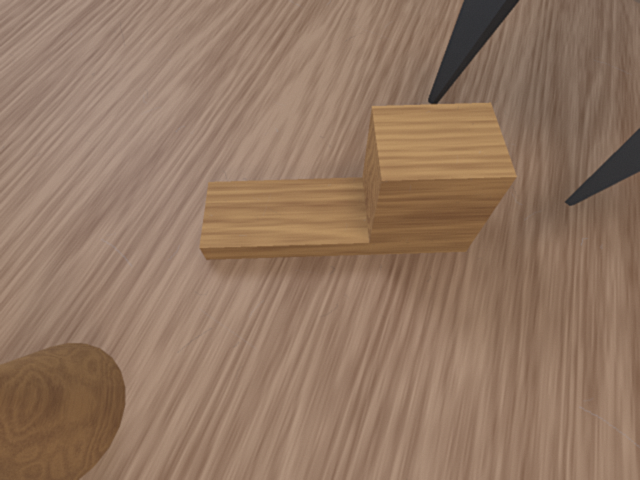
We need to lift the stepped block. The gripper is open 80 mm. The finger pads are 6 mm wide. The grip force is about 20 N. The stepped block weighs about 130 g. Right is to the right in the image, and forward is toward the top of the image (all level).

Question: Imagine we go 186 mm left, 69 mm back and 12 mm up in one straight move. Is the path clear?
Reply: Yes
